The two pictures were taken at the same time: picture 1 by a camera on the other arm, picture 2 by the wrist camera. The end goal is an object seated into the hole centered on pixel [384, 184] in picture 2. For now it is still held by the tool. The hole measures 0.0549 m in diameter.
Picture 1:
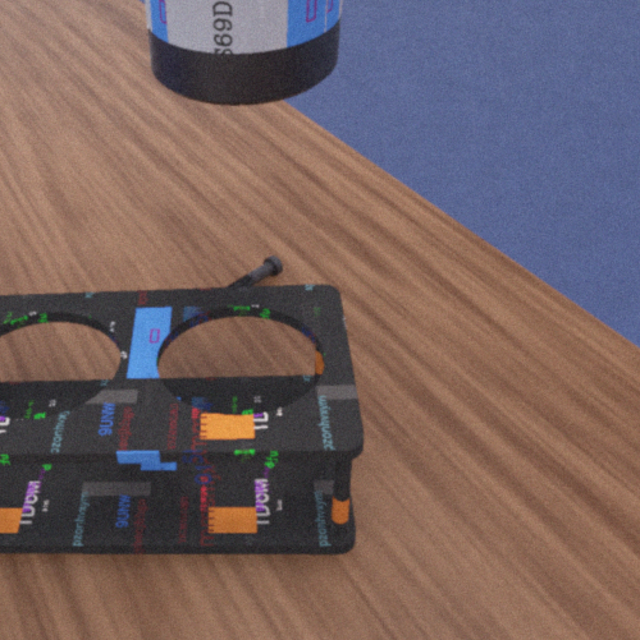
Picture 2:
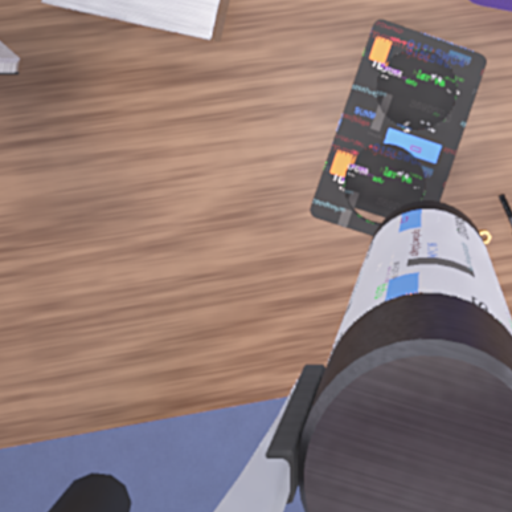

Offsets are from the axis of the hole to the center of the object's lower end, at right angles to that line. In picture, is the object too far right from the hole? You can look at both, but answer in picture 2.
Yes

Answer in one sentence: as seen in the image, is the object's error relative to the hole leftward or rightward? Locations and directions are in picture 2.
Its error is rightward.

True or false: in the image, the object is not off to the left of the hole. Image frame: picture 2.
True

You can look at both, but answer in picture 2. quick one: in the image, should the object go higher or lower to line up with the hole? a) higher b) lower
a

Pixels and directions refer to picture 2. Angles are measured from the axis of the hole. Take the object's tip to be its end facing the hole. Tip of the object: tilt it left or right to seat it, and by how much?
Left by 3.6°

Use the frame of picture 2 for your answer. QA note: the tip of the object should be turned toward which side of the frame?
Left
